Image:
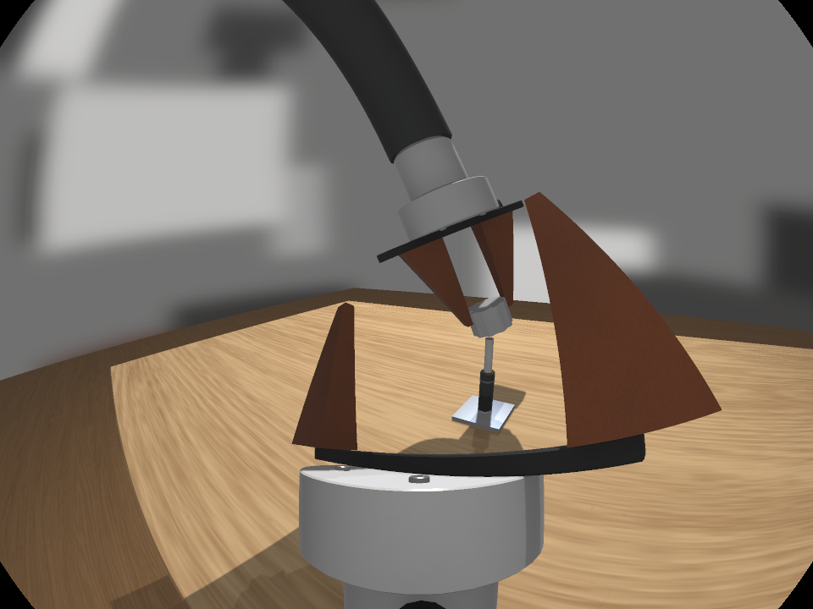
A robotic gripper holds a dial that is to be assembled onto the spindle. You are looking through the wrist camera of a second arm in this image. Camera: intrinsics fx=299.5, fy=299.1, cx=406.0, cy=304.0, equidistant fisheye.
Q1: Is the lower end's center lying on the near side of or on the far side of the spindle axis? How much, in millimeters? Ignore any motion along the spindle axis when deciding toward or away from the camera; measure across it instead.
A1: Hard to tell from this view: probably between 5.0 mm to the near side and 7.0 mm to the far side. I'd look again from closer, or from another side.
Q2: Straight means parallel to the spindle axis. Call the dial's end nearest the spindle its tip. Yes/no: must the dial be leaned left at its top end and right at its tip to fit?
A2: no
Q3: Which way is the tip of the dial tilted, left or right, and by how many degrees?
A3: Right, 20.4 degrees
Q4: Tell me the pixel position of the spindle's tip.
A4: [489, 338]
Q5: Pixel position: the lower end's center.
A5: [493, 328]
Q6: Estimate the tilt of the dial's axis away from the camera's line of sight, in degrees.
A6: 71.0
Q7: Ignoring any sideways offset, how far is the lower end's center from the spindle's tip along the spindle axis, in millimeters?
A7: 8.8 mm
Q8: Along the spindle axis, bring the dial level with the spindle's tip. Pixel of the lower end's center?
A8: [492, 338]
